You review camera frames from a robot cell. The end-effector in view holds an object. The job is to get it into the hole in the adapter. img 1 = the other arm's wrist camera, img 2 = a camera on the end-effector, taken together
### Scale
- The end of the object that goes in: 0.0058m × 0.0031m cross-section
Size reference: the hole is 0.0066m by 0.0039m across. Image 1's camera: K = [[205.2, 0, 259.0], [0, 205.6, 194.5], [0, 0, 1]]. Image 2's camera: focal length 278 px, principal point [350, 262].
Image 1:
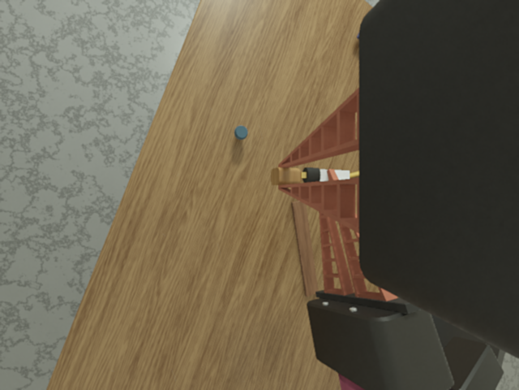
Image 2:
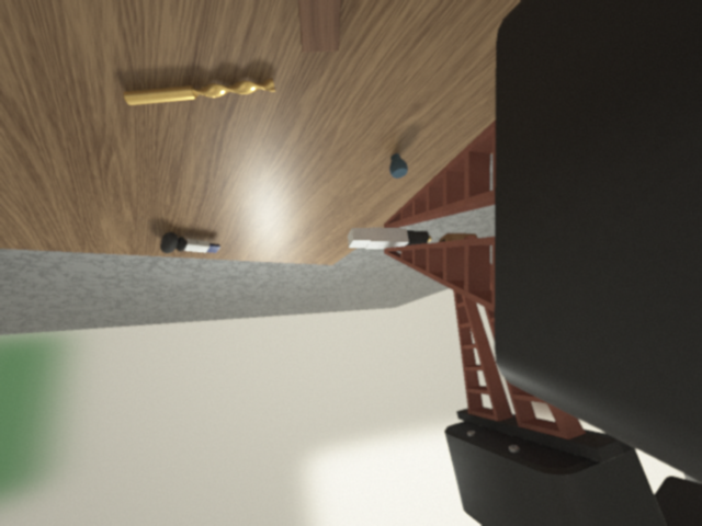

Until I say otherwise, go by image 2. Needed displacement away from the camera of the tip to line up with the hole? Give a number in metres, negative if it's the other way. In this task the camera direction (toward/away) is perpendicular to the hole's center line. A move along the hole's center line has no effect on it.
-0.0037
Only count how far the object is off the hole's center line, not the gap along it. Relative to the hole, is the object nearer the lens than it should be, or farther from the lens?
Farther
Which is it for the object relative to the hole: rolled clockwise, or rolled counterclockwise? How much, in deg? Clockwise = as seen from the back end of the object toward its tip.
Hard to tell from this view: somewhere between 17.0° clockwise and 27.0° counterclockwise. I'd look again from closer, or from another side.
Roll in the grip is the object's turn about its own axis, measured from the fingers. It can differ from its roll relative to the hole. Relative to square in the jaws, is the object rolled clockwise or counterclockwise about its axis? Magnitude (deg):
Unclear from this view: probably between 16.0° clockwise and 27.0° counterclockwise. A closer look or another angle would help.
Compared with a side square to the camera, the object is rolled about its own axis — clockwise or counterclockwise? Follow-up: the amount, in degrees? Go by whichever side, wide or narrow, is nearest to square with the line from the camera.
Hard to tell from this view: probably between 7.0° counterclockwise and 61.0° counterclockwise. I'd look again from closer, or from another side.
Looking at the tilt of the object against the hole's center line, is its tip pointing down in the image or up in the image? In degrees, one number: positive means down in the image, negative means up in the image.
0.0
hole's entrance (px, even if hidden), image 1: [295, 177]
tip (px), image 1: [300, 175]
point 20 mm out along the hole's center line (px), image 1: [312, 177]
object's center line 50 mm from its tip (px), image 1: [340, 176]
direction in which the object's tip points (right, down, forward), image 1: [-0.93, 0.01, -0.37]
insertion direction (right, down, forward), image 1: [-0.93, 0.01, -0.37]
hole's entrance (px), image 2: [442, 242]
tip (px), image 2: [429, 239]
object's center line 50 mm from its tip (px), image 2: [363, 238]
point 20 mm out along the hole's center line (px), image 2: [417, 242]
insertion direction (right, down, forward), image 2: [0.96, -0.01, 0.27]
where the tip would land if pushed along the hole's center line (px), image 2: [439, 239]
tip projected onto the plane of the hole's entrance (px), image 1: [293, 174]
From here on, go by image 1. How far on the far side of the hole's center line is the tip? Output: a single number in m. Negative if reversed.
0.0038
